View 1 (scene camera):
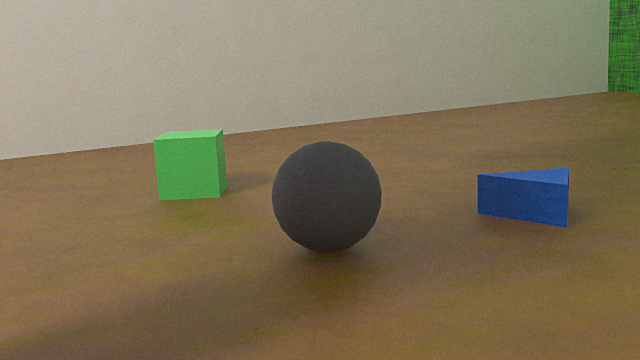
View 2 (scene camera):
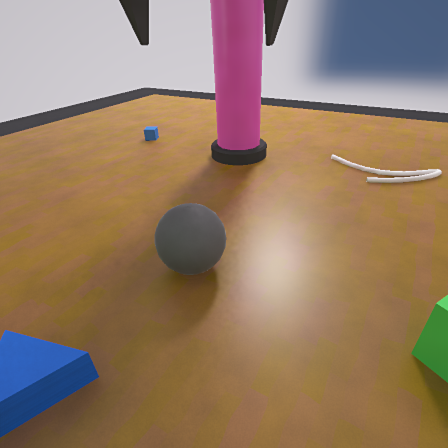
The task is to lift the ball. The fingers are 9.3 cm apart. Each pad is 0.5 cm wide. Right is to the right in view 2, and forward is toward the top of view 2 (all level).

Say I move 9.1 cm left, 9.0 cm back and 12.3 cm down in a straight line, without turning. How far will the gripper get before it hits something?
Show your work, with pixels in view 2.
Path of the gripper's tip: (200, 45) to (60, 288)
Height above the table: 17.1 cm to 4.8 cm
Nothing is in the way.
Answer: All the way
